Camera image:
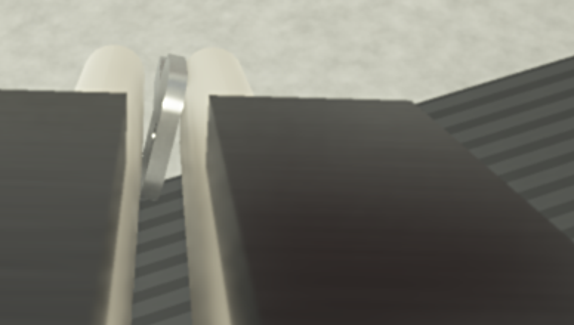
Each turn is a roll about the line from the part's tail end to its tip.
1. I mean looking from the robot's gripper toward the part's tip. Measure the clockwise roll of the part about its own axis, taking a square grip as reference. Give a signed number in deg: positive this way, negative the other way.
+12

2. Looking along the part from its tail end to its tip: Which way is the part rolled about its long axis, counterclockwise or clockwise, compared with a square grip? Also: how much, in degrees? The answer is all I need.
12° clockwise

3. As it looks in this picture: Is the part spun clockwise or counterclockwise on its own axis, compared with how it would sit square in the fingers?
Clockwise

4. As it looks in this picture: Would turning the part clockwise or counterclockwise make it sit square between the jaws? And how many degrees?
12° counterclockwise
